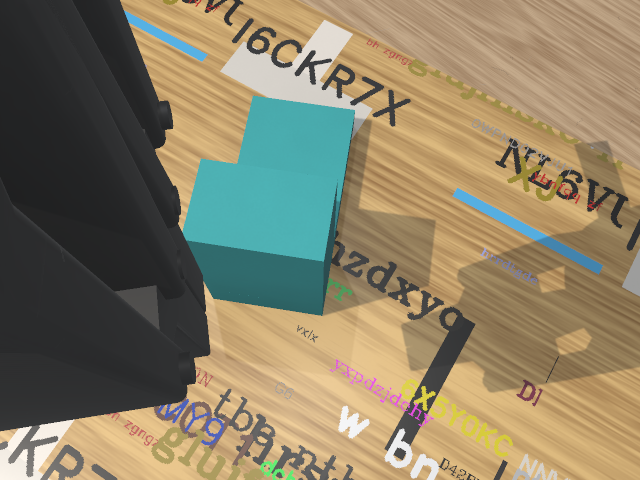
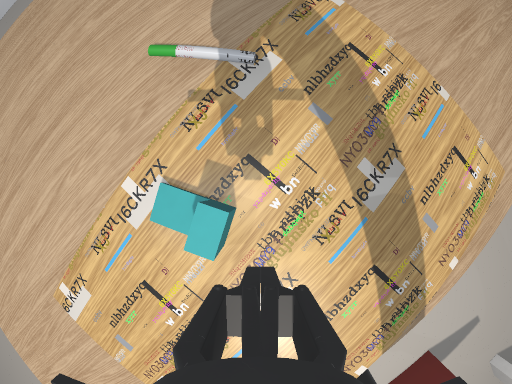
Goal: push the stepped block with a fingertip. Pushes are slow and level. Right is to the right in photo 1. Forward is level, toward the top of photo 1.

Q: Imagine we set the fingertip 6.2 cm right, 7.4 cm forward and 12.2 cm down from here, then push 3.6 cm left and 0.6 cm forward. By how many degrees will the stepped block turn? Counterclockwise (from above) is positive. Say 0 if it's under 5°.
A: 18
